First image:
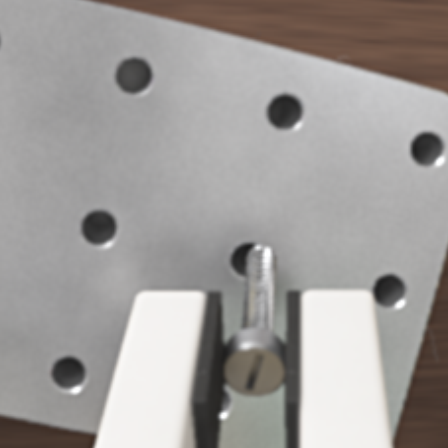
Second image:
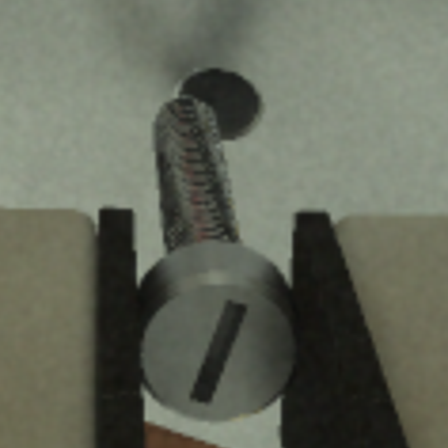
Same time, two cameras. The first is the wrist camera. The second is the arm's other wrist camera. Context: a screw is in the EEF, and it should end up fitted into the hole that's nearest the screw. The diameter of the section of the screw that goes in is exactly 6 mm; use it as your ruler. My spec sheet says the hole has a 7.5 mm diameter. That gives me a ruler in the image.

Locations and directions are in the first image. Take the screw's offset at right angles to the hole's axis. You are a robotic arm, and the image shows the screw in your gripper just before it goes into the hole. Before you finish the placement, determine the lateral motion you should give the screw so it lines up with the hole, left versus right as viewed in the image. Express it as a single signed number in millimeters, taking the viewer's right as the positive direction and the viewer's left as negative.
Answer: -2.6 mm
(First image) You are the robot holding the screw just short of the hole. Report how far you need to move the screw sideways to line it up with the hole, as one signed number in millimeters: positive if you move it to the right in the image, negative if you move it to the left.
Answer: -2.6 mm
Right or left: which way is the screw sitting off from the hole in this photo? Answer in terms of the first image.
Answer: right
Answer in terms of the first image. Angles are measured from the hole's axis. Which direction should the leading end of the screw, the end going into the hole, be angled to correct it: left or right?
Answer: left
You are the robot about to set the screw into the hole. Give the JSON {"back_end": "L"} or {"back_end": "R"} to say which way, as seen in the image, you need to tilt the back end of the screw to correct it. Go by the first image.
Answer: {"back_end": "R"}
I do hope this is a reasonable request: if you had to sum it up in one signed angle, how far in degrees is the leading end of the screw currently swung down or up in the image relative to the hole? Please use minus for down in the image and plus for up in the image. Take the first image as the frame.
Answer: +17°
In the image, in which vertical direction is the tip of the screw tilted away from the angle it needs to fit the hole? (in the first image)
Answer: Up
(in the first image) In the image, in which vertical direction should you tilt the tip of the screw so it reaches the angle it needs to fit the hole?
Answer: Down
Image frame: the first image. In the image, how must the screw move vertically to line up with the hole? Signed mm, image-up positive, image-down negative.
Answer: -1.0 mm
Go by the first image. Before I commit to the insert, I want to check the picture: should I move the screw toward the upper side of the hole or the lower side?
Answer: Move it toward the lower side in the picture.
